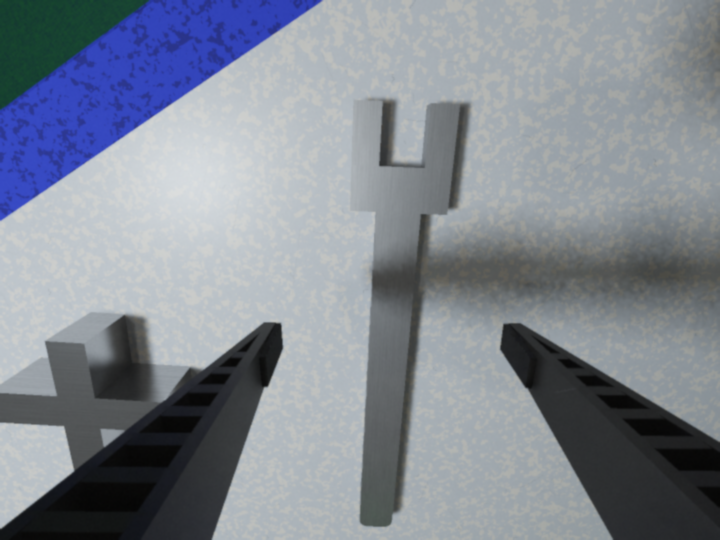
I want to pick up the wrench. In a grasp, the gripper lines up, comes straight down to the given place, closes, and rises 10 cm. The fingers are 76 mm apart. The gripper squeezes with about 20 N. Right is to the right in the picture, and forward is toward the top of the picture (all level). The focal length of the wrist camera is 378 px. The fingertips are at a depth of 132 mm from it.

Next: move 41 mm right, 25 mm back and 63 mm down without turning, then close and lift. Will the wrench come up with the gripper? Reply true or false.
false
